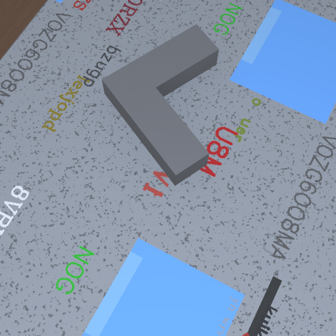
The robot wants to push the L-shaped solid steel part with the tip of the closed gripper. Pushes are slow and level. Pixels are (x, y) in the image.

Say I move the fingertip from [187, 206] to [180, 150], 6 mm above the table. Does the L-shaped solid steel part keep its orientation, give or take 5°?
Yes
